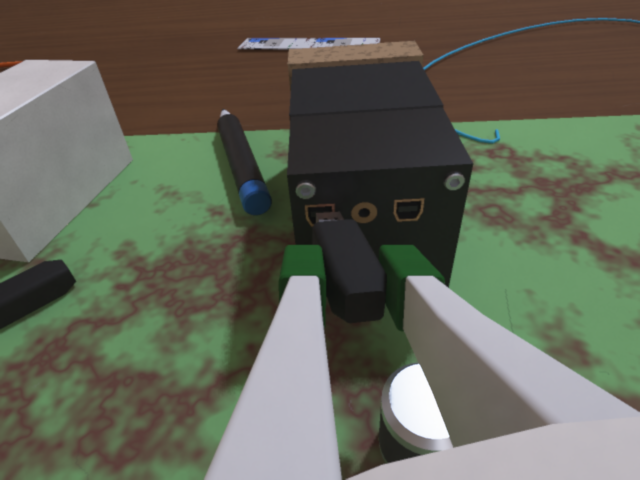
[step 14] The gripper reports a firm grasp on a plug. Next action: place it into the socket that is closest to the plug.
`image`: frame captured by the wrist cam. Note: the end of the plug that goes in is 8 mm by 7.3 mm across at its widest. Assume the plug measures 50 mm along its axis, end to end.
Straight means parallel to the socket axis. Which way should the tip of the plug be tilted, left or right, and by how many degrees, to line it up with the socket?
Right, 8.7 degrees

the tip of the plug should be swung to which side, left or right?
right

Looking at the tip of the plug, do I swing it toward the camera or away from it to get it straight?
Toward

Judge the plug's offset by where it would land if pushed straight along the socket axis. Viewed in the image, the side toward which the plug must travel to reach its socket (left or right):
Left

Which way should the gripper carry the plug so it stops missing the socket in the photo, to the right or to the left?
It should carry it to the left.

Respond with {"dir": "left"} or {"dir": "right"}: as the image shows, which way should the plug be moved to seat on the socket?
{"dir": "left"}

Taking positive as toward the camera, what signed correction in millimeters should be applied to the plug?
+1 mm
